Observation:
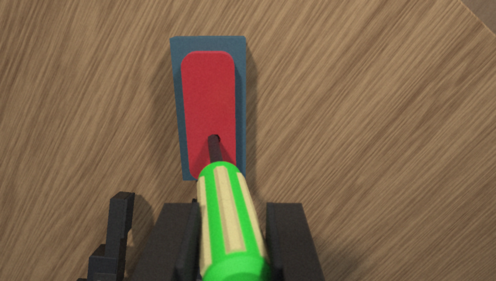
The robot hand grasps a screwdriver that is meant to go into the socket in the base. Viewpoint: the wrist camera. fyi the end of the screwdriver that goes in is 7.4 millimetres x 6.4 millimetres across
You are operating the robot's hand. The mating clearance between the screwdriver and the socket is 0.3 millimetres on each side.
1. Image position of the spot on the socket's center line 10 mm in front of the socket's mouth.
(214, 145)
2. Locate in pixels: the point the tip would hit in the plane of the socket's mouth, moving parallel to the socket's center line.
(212, 138)
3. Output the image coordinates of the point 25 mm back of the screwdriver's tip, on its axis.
(215, 155)
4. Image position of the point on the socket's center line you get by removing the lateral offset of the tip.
(214, 140)
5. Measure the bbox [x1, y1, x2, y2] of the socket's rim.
[209, 134, 220, 144]
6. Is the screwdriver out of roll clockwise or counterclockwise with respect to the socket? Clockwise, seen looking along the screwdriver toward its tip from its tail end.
Counterclockwise
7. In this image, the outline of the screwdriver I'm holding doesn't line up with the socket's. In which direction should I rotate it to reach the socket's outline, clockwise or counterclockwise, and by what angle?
Clockwise, 24°.
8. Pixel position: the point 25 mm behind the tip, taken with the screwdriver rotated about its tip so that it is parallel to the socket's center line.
(210, 155)
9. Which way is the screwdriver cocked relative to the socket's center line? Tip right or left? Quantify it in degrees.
7° left
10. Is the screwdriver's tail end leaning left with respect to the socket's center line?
No
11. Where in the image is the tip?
(212, 138)
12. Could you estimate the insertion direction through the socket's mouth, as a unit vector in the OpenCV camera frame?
[-0.05, -0.39, 0.92]
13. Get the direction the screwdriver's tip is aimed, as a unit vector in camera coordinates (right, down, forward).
[-0.17, -0.39, 0.90]
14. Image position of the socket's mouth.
(214, 139)
